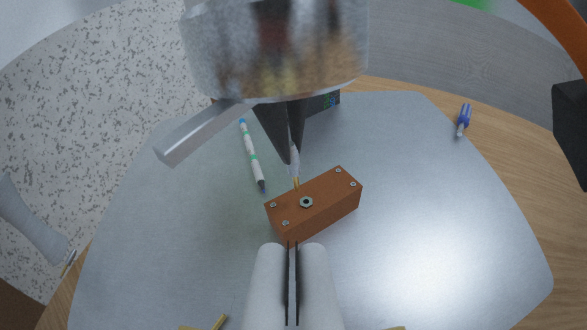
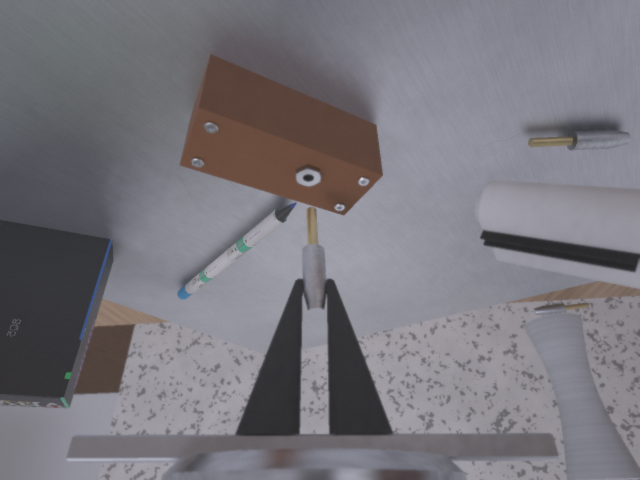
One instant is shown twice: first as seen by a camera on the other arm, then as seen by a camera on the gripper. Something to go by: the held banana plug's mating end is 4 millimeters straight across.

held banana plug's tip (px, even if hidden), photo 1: (297, 190)
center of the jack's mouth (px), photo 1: (306, 201)
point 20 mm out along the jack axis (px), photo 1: (304, 182)
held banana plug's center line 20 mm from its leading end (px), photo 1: (294, 170)
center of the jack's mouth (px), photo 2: (308, 177)
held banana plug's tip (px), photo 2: (311, 209)
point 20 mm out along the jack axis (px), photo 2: (308, 221)
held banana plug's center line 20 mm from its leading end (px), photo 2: (313, 254)
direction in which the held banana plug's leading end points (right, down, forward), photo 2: [-0.05, -0.84, 0.53]
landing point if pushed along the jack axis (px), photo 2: (311, 187)
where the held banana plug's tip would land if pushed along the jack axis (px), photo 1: (298, 199)
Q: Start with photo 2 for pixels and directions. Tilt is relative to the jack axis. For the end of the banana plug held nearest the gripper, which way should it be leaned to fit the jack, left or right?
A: left
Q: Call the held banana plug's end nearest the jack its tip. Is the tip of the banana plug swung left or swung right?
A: It's swung left.
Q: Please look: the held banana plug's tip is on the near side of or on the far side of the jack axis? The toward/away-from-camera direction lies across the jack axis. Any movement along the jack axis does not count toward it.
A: far side
